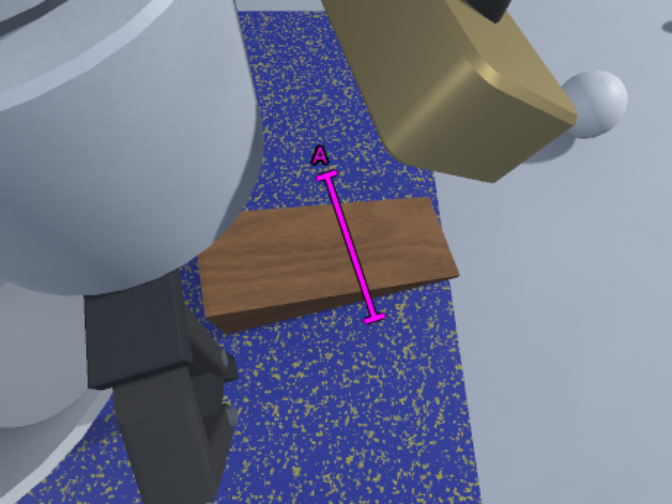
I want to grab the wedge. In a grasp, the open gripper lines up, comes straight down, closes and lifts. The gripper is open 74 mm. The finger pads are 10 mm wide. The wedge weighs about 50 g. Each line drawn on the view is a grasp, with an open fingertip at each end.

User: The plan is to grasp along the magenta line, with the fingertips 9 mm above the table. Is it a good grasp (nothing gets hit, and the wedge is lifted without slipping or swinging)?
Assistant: Yes
